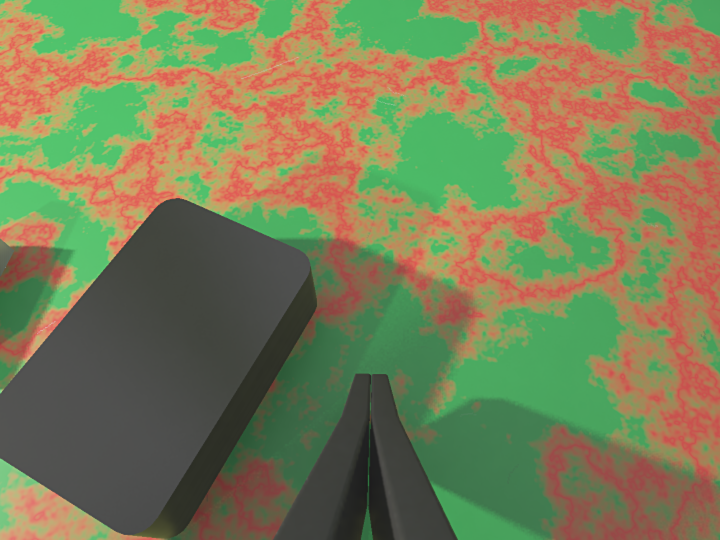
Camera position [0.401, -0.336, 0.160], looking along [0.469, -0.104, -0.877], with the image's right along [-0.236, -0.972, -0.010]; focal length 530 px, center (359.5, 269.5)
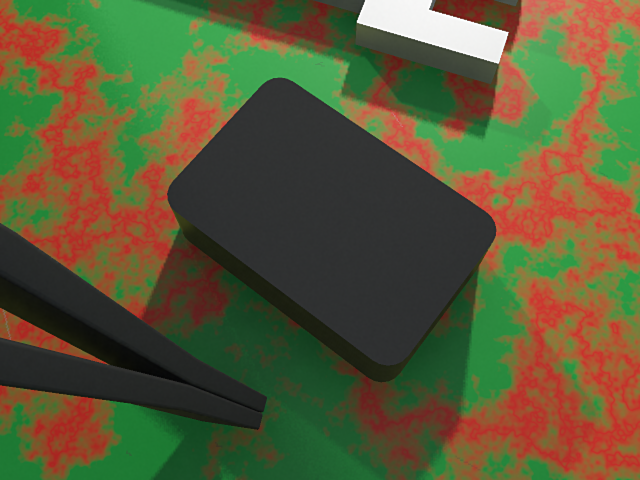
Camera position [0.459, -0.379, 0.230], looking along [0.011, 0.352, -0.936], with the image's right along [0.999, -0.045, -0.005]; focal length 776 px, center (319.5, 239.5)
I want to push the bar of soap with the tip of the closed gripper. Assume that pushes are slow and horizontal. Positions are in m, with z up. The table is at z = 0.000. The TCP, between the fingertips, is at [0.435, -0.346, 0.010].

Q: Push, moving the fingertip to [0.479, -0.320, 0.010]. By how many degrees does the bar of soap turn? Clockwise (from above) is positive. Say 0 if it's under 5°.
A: -22

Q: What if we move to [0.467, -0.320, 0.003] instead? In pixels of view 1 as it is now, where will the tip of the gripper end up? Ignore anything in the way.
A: [265, 340]
